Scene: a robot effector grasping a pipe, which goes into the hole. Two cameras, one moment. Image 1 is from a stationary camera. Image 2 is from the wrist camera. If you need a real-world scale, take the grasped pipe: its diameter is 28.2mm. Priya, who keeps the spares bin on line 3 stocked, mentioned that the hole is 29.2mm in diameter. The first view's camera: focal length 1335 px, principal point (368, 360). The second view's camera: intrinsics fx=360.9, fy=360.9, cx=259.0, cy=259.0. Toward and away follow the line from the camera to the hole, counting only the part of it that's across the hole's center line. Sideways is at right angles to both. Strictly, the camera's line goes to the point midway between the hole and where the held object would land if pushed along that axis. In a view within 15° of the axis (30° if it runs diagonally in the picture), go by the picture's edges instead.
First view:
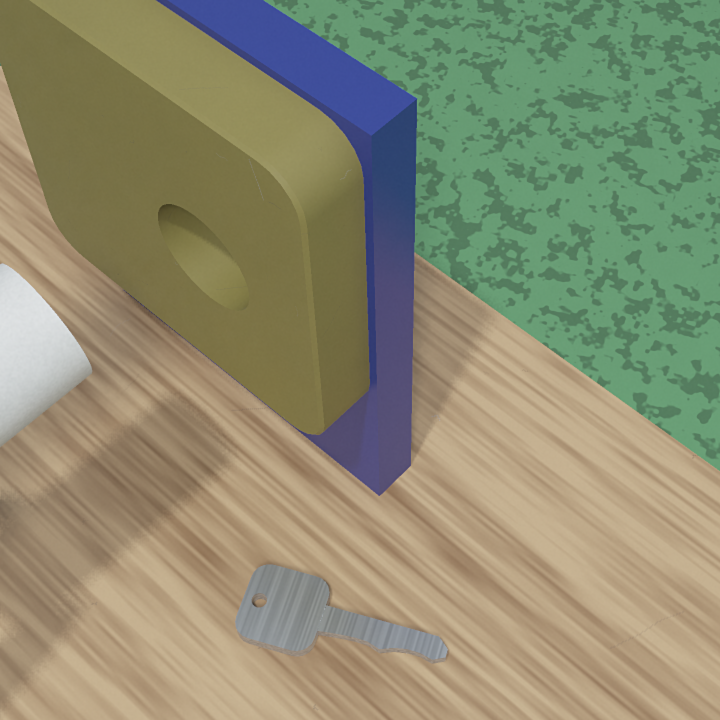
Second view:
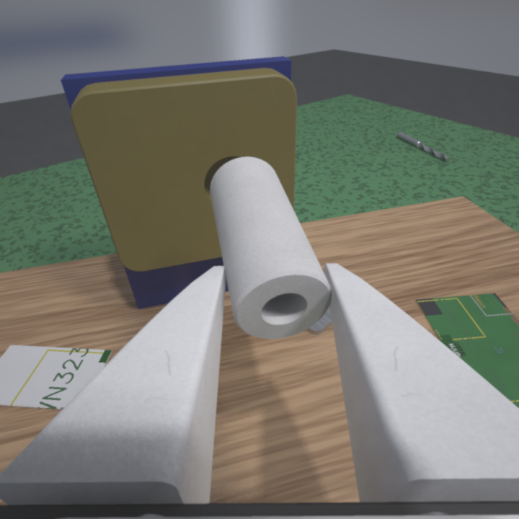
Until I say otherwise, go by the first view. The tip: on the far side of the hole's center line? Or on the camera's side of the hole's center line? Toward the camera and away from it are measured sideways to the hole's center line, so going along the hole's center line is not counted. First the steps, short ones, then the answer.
The first view: tip at (46, 319), hole at (203, 258)
The second view: tip at (244, 189), hole at (232, 183)
Let g be the gap along the axis, d the offset away from the first view's camera, and s the offset downward in the first view
s ≈ -10.3 mm
In the first view it looks 32.2 mm out along the axis: 0.93 g + 0.36 d + 0.01 s = 32.2
In the second view it looks 3.5 mm across the axis (right is positive): -0.8 d + 0.6 s = 3.5
Solving: g = 39.4 mm, d = -12.1 mm
=> Camera's side
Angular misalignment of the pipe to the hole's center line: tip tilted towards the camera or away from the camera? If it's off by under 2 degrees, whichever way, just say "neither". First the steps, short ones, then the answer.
Tip at (46, 319)
10 mm back along its center line: (6, 350)
If it were straight, that would be at (7, 350)
The difference has a component of 1.1 px away from the camera
At about 1.1 px/mm, that's 1.1 / 1.1 = 1.0 mm
Its tail end leans asin(1.0 / 10) = 6° that way, so its tip points towards the camera
=> Towards
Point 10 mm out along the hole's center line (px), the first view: (169, 285)
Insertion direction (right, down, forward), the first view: [0.68, -0.62, 0.40]
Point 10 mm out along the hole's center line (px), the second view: (236, 192)
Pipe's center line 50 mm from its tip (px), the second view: (272, 273)
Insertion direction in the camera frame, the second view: [-0.25, -0.59, 0.77]
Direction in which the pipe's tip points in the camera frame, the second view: [-0.20, -0.66, 0.73]
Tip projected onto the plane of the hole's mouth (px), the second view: (226, 154)
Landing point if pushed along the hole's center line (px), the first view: (189, 208)
